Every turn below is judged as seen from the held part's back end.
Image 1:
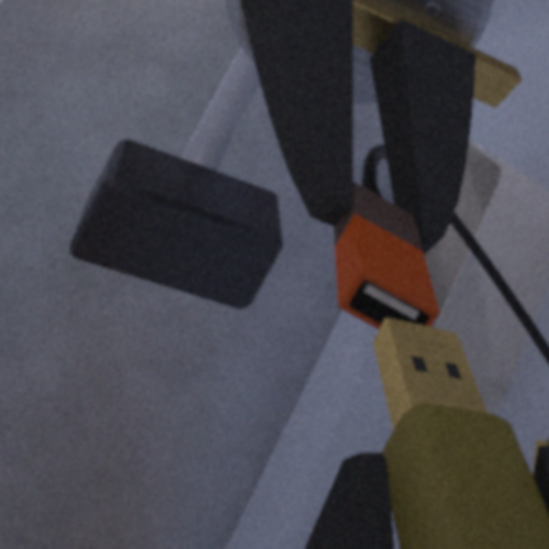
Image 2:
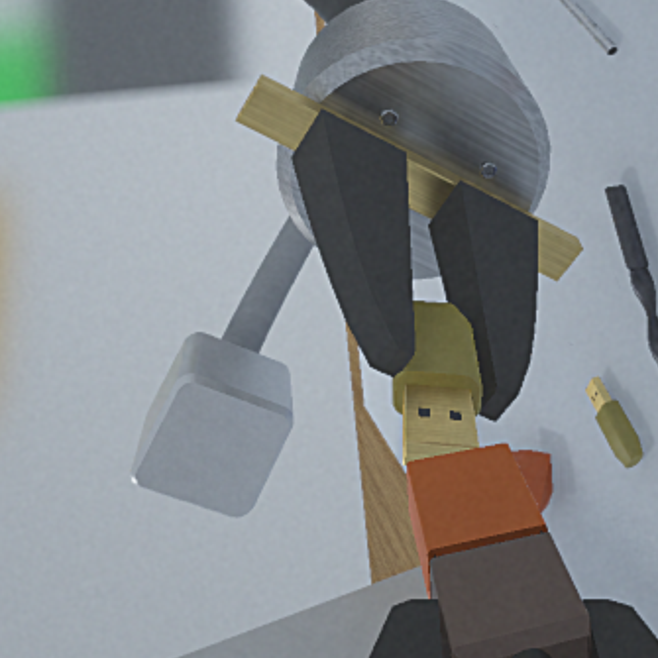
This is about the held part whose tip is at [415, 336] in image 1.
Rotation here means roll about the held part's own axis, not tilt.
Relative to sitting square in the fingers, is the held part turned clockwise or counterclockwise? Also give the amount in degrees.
26.7° clockwise
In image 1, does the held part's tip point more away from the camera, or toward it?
Away
